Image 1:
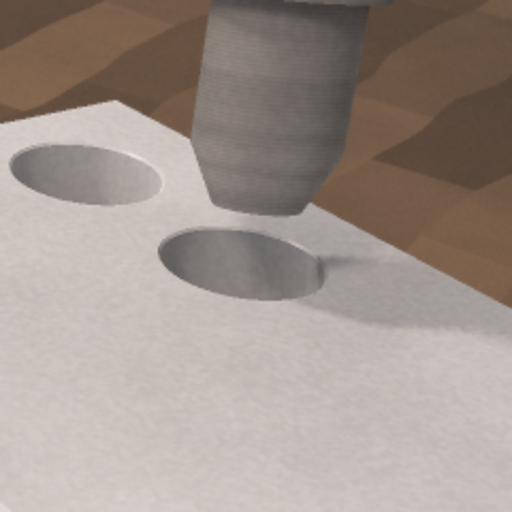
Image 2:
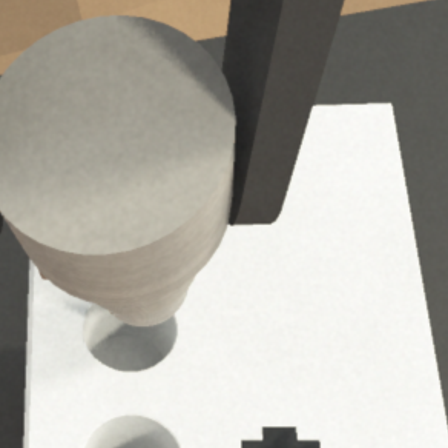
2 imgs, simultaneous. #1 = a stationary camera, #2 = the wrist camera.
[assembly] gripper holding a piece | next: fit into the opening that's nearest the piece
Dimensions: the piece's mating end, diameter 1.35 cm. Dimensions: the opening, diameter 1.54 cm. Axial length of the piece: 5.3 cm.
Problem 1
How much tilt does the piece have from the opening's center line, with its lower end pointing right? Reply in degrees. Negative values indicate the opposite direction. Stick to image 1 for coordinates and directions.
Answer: +3.0
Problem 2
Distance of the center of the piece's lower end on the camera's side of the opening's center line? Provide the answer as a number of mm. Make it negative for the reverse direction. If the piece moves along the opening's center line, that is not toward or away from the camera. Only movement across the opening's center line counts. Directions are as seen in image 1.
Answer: +4
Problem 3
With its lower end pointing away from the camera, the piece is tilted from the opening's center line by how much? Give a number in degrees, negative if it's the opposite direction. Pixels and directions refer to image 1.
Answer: -12.9
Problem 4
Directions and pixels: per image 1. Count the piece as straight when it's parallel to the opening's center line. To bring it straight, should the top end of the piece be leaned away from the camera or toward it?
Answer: Lean it 12.9 degrees toward the camera.
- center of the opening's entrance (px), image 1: [242, 261]
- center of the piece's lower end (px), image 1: [256, 206]
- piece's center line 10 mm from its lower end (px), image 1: [274, 95]
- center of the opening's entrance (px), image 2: [129, 328]
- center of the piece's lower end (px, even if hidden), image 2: [146, 293]
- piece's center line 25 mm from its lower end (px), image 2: [131, 236]
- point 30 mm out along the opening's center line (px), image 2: [136, 227]
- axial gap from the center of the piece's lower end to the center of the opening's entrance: 7 mm
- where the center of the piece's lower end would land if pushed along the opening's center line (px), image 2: [144, 314]
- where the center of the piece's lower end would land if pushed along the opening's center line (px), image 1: [241, 277]
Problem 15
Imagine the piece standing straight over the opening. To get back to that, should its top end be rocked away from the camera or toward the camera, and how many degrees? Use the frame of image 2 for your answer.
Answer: Away from the camera, 11.6 degrees.
